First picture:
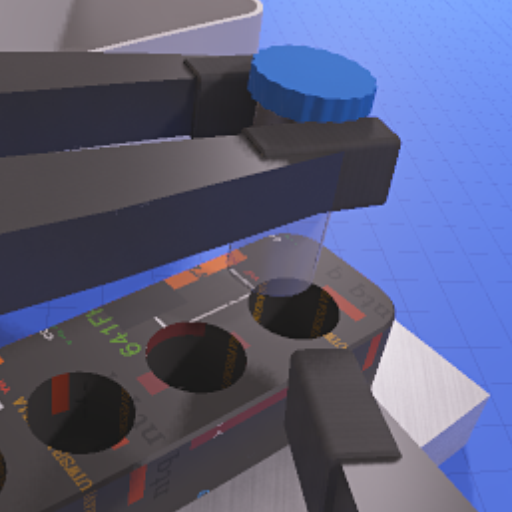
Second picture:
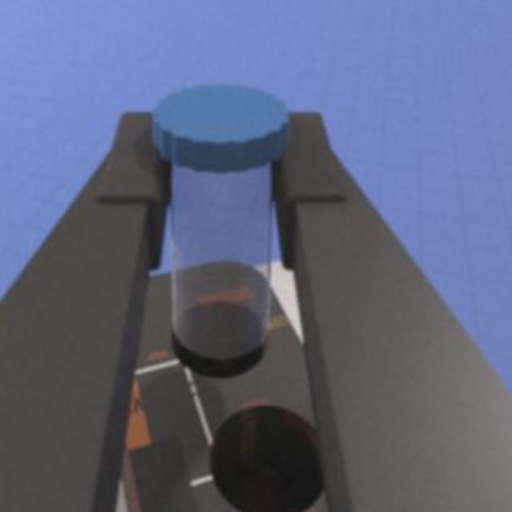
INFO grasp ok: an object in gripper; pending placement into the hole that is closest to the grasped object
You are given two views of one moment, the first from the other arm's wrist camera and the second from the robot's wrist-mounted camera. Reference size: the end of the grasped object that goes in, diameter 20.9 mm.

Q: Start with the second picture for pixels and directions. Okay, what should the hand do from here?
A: Tilt the object's tail end 2° toward the camera, pivoting on its tip. Move the object 9.5 mm away from the camera. Then slide it straight in.
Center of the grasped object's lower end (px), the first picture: (269, 271)
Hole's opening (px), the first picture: (294, 307)
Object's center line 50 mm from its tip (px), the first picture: (313, 77)
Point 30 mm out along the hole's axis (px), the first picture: (316, 208)
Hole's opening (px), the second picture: (219, 337)
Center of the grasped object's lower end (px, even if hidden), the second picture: (221, 324)
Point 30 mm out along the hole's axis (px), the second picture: (219, 235)
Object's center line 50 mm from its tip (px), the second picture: (221, 117)
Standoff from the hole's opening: 13.8 mm
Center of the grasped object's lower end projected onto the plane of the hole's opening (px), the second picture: (221, 370)
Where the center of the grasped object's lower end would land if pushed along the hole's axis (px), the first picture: (260, 315)
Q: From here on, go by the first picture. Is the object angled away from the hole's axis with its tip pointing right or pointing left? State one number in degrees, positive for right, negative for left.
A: -2
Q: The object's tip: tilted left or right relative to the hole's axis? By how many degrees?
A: Left, 2°
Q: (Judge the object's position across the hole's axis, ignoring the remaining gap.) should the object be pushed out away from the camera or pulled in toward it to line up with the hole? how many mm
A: pushed out away from the camera, 5.6 mm
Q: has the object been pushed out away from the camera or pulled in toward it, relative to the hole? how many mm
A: pulled in toward the camera, 5.6 mm
